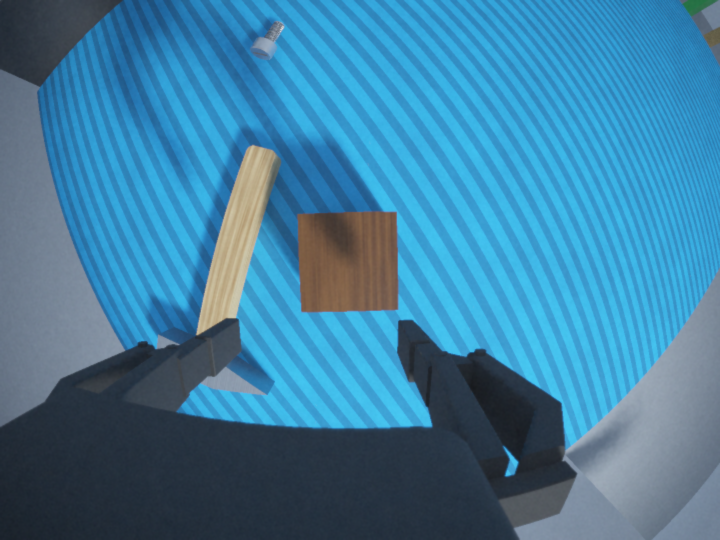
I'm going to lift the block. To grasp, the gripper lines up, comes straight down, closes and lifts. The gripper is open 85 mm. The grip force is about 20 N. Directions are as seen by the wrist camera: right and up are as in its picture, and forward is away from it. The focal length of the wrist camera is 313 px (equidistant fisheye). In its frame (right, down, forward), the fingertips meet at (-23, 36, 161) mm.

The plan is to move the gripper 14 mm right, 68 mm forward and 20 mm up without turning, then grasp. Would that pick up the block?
Yes.

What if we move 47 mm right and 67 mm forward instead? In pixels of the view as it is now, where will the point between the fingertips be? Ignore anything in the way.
(392, 318)

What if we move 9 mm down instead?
(317, 354)
